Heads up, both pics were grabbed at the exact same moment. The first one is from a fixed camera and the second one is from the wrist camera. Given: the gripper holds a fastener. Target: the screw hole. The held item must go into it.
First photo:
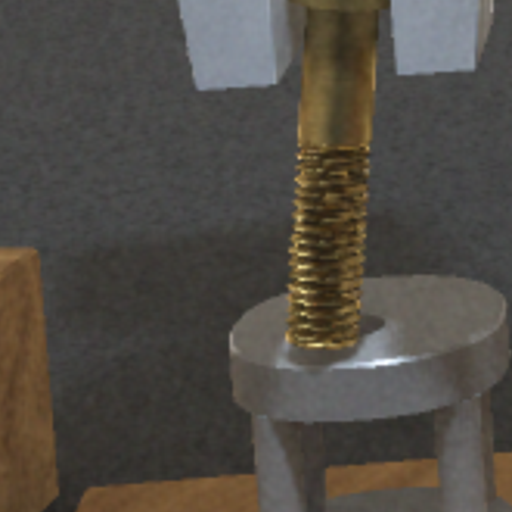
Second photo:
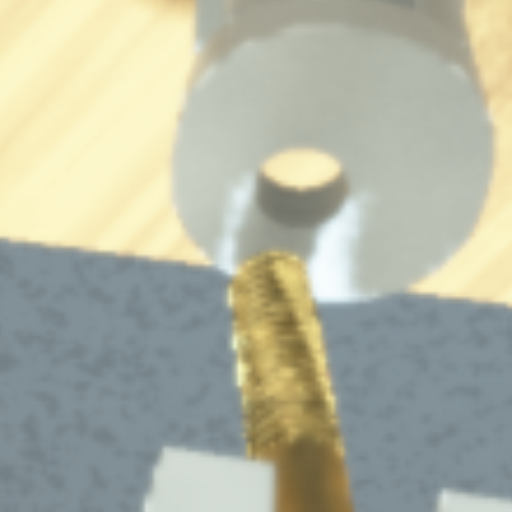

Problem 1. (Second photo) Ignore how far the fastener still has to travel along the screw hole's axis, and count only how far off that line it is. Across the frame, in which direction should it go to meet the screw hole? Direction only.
right
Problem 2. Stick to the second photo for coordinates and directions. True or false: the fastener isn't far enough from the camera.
False
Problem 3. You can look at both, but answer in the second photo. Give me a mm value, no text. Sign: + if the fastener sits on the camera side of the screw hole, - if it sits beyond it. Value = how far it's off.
-9.4
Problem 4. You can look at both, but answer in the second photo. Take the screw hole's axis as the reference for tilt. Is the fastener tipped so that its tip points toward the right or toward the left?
Its tip points toward the left.
